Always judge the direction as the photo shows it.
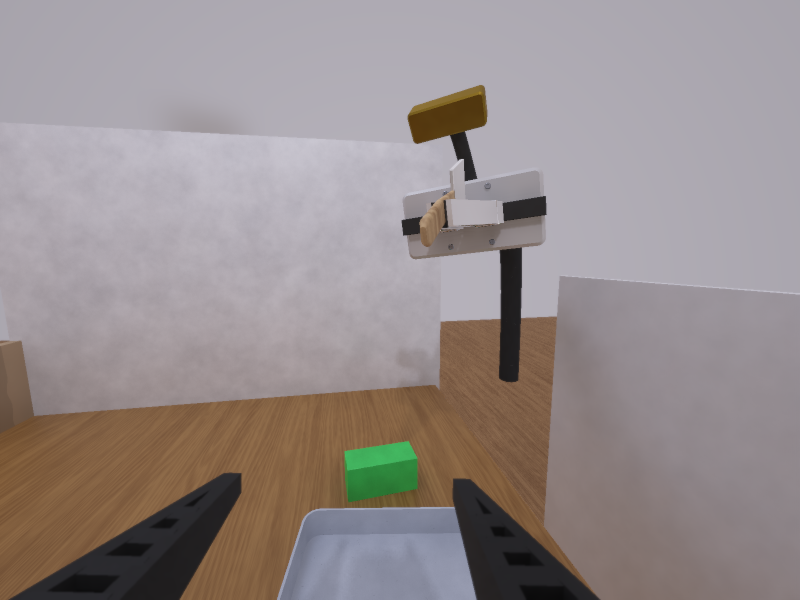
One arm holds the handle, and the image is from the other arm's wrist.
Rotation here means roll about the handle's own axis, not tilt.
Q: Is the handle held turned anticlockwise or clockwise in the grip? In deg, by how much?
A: clockwise, 5°

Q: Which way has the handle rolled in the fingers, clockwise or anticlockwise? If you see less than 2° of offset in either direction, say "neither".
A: clockwise
